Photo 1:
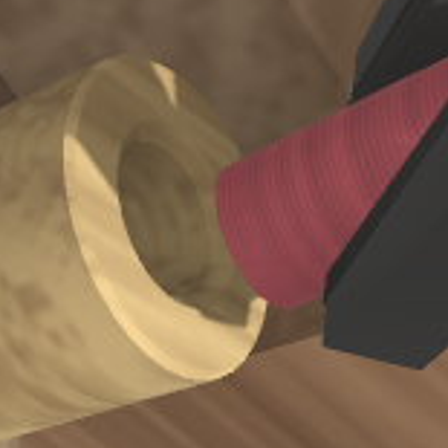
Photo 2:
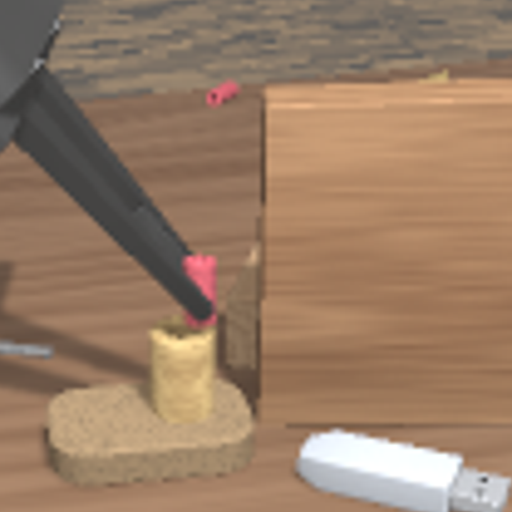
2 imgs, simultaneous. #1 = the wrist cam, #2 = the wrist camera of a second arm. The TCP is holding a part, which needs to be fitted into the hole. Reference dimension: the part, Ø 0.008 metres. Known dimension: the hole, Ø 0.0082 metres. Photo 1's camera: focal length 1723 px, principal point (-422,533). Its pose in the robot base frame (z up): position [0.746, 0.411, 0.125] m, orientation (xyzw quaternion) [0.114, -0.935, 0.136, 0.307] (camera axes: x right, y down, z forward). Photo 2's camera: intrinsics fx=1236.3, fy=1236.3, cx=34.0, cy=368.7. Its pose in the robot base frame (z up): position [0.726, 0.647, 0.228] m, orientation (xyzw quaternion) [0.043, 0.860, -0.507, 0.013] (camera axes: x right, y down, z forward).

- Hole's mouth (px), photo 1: (177,213)
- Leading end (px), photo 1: (260,236)
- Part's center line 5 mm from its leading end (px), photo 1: (353,194)
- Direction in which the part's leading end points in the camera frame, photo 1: [-0.63, 0.29, 0.72]
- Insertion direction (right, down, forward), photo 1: [-0.61, 0.18, 0.77]
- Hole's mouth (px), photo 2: (182,329)
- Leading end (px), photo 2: (199,322)
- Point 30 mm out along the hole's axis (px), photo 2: (181,222)
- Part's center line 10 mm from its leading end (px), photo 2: (199,285)
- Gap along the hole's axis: 1.6 mm
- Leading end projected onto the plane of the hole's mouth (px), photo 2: (199,327)
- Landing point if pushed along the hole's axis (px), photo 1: (231,247)

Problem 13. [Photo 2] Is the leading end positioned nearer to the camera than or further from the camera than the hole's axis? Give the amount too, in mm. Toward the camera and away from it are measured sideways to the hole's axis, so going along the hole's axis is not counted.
0.9 mm further

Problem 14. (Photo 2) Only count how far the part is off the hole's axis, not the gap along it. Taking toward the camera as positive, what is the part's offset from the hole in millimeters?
-0.9 mm

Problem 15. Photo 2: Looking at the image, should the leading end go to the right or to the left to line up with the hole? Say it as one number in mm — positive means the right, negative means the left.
-4.6

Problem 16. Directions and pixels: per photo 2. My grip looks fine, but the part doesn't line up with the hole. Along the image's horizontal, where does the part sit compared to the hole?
To the right of it.

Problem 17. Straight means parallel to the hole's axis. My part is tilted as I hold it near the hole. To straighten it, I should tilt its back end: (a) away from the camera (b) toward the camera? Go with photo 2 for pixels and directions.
b

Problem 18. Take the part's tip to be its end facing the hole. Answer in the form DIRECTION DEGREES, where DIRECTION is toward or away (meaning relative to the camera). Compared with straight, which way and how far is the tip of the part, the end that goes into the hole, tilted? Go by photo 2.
toward 7
